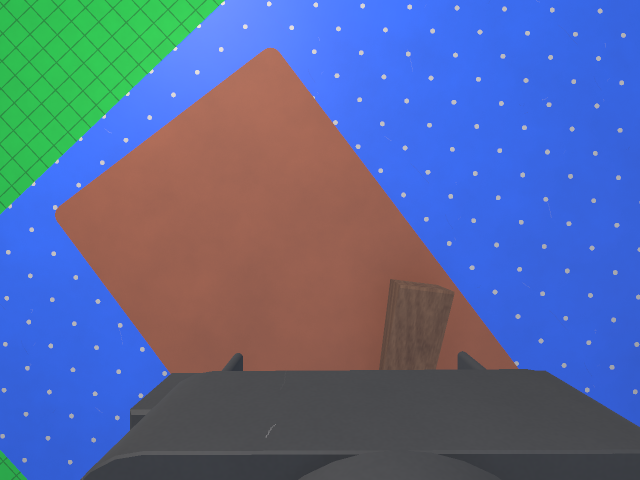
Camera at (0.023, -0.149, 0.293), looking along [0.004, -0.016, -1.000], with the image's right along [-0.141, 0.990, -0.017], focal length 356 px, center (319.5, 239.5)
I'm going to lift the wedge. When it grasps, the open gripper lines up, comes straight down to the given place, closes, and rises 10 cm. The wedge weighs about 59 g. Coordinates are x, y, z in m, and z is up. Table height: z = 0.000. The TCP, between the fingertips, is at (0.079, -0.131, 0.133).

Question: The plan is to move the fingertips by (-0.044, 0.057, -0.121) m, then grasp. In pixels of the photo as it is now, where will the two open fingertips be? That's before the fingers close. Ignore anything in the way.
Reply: (358, 267) and (480, 265)

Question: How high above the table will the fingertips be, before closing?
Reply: 0.012 m

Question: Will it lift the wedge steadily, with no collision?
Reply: No.

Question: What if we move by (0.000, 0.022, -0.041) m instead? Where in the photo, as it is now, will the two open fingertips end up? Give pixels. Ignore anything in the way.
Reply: (297, 346) and (468, 345)

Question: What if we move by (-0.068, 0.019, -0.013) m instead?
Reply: (308, 226) and (506, 223)

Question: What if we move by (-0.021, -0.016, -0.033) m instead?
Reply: (234, 302) and (410, 300)

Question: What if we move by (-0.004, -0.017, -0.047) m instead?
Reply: (234, 327) and (398, 325)

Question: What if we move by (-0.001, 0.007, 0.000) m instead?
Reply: (259, 366) and (472, 364)

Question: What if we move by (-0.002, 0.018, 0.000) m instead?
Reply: (284, 367) and (498, 366)

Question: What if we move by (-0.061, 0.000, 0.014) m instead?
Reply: (256, 232) and (491, 228)

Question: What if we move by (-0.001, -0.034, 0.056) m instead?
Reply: (87, 415) and (413, 413)
